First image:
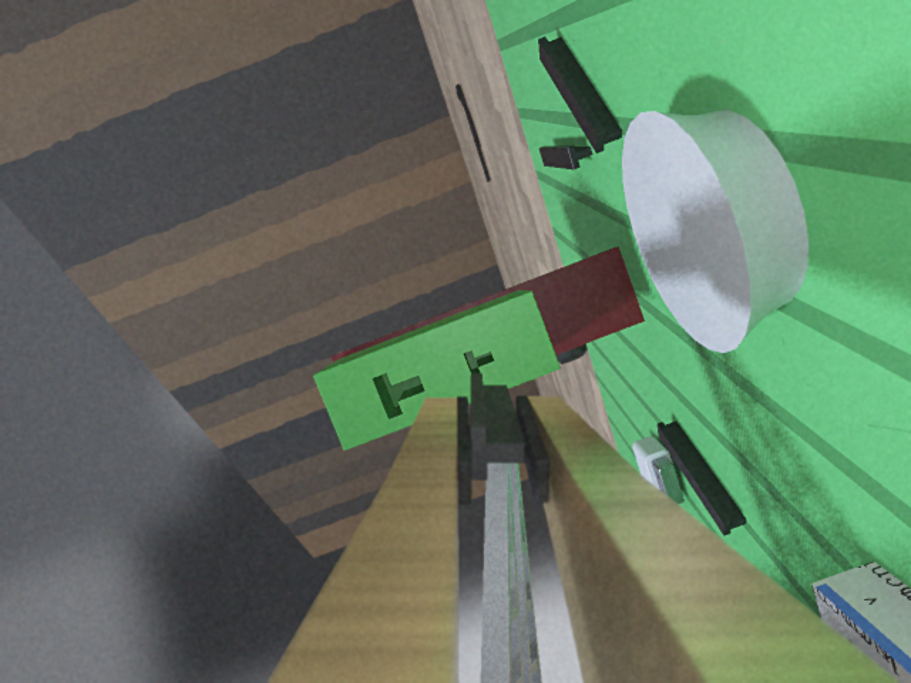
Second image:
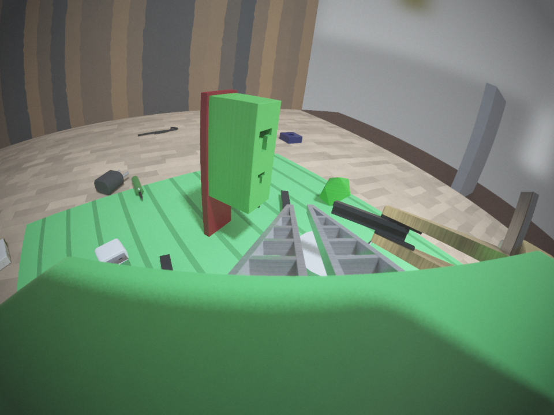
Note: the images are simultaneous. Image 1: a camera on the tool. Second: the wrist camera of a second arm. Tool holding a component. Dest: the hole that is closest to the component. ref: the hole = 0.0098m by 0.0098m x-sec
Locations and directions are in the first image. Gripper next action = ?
Roll the component 20° counterclockwise, as seen from its tail end. Then slide it straight in.
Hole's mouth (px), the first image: (480, 361)
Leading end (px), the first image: (488, 390)
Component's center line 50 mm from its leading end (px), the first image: (496, 444)
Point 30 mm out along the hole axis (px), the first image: (483, 373)
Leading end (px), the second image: (333, 206)
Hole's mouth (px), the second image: (260, 178)
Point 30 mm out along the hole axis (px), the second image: (294, 191)
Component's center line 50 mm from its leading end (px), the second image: (399, 232)
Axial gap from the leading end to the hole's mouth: 60.5 mm
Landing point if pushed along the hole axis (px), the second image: (260, 178)
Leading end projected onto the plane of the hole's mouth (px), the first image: (480, 360)
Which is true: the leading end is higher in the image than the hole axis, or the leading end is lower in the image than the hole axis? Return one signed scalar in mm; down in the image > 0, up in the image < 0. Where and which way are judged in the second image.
-0.1
